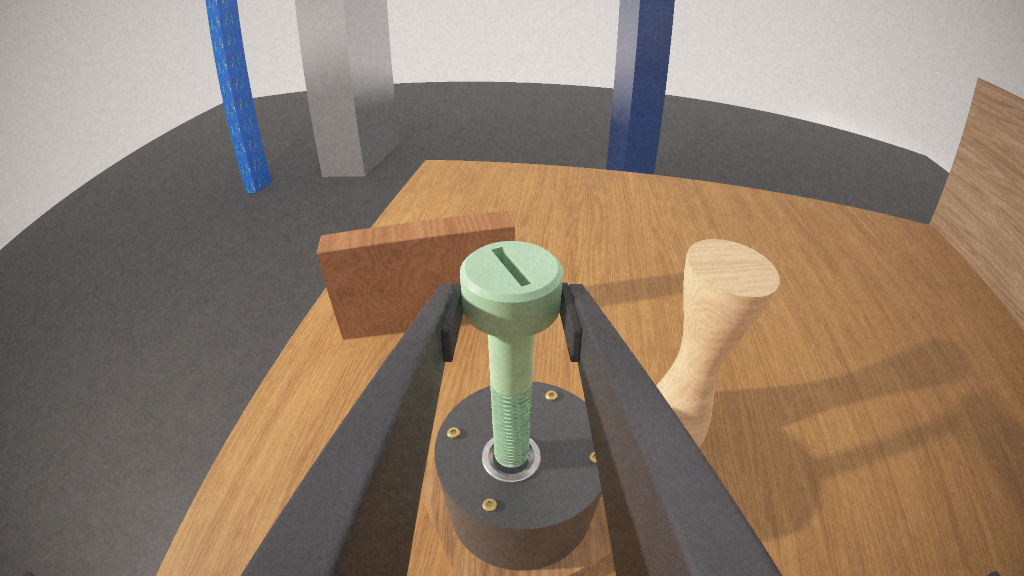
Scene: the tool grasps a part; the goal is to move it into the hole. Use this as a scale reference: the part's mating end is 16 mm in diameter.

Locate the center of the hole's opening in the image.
[511, 455]
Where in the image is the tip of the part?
[511, 453]
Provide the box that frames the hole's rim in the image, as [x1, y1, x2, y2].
[492, 440, 530, 471]
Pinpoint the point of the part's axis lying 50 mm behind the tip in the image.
[511, 383]
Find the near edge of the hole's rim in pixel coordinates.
[511, 471]
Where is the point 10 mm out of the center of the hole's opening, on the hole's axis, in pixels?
[511, 444]
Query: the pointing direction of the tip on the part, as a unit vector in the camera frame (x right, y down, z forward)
[0.00, 0.79, 0.62]
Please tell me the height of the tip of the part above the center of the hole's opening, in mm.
2 mm
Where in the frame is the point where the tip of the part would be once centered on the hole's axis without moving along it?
[511, 453]
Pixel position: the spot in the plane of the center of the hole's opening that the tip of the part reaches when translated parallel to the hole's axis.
[511, 455]
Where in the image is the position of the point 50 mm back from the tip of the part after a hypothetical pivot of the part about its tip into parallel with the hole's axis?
[511, 383]
